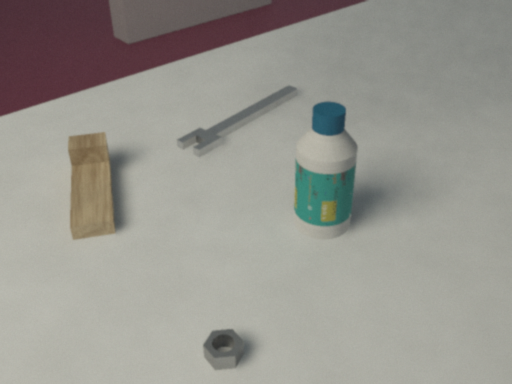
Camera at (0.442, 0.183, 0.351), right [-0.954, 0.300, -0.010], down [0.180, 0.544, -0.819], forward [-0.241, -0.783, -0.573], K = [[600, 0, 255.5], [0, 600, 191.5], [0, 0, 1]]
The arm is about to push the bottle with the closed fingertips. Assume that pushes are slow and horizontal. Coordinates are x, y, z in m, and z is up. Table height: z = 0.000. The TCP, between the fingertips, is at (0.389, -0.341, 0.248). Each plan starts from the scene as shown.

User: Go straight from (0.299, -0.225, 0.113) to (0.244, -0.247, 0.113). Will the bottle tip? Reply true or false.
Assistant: true

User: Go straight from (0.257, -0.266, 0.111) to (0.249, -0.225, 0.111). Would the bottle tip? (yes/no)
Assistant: yes
